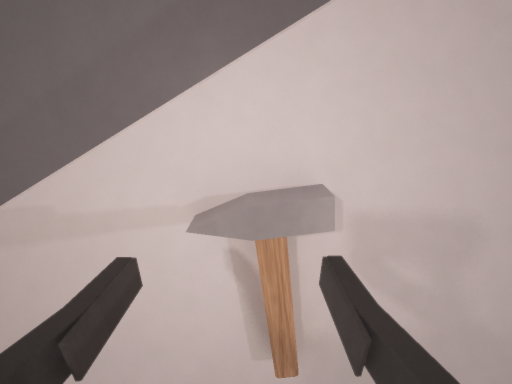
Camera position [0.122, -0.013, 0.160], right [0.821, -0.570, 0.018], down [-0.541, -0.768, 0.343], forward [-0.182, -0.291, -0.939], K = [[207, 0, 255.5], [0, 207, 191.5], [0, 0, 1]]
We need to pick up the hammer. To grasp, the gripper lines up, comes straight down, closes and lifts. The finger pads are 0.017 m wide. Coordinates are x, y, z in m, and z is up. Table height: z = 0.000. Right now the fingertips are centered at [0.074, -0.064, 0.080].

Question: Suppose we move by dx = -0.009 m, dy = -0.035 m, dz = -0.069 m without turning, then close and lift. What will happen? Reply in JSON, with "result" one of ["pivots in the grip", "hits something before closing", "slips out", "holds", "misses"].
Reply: {"result": "holds"}

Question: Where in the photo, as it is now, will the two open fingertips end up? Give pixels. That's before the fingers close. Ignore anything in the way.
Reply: [205, 246] and [306, 245]

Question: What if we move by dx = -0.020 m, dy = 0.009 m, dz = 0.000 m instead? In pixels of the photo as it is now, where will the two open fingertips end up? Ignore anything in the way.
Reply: [96, 279] and [275, 278]

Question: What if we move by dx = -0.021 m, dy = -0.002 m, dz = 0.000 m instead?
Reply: [112, 294] and [285, 292]

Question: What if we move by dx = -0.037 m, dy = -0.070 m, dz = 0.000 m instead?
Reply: [181, 377] and [322, 374]
